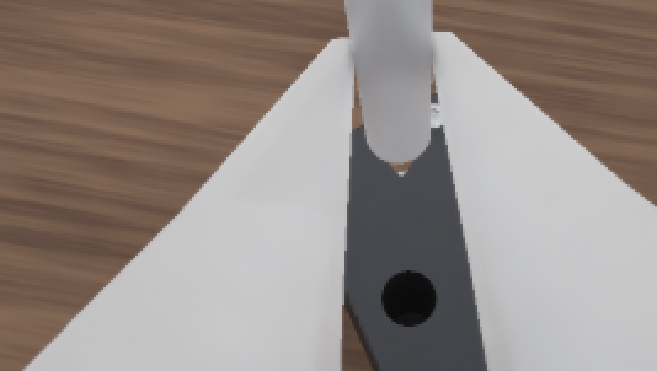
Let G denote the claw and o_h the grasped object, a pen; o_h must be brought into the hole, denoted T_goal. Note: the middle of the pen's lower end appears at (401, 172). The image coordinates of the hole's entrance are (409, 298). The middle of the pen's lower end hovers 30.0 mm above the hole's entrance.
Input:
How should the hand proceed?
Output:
Move the pen 0.9 mm right and 16.5 mm down in the image. Then guide it straight in.

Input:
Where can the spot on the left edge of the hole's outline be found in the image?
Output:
(381, 298)

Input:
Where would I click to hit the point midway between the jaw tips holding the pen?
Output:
(391, 46)

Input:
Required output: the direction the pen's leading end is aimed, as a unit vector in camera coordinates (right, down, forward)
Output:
[0.03, 0.47, 0.88]

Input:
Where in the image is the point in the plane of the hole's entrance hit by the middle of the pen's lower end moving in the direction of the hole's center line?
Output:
(404, 220)
